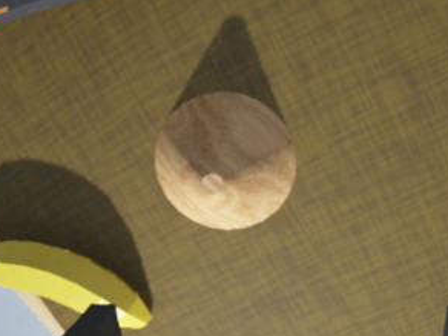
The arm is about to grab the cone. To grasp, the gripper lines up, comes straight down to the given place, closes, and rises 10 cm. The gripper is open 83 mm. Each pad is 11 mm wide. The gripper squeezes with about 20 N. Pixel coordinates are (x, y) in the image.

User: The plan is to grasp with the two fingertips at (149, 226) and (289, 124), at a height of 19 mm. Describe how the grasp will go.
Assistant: It slips out of the fingers as they lift.
